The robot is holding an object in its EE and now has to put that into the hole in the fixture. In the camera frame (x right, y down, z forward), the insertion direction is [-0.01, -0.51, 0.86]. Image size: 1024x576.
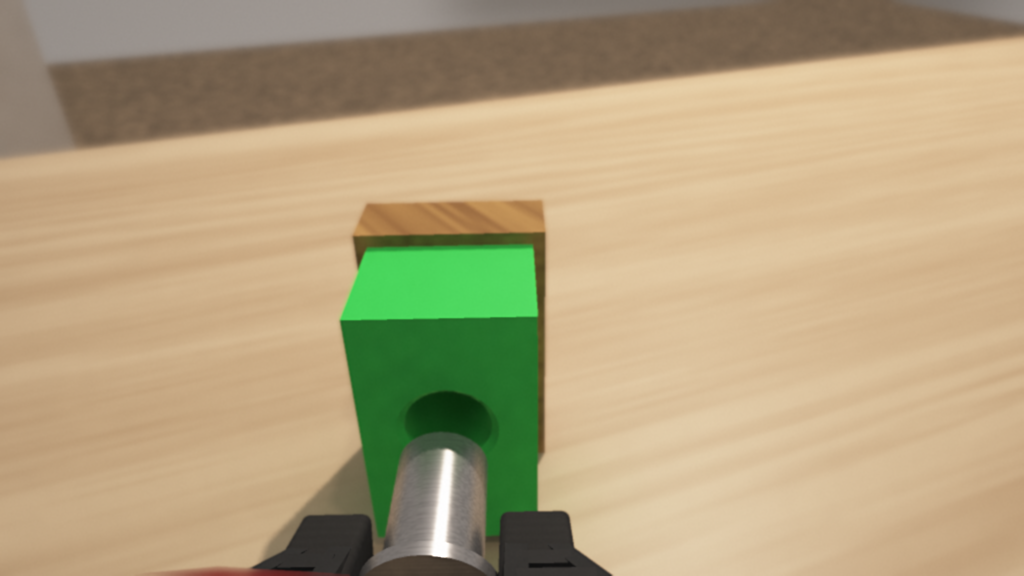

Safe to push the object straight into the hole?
Yes. It's lined up and straight, so push it straight in.

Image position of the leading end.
(443, 465)

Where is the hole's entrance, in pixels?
(447, 430)

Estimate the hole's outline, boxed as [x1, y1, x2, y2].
[403, 396, 491, 462]

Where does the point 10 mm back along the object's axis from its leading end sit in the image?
(437, 517)

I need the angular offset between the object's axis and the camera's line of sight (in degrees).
45.5°

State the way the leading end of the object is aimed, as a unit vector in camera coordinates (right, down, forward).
[0.00, -0.51, 0.86]

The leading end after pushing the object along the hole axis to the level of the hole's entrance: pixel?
(447, 430)

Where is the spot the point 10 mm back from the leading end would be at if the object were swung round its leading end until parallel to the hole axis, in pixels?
(437, 517)
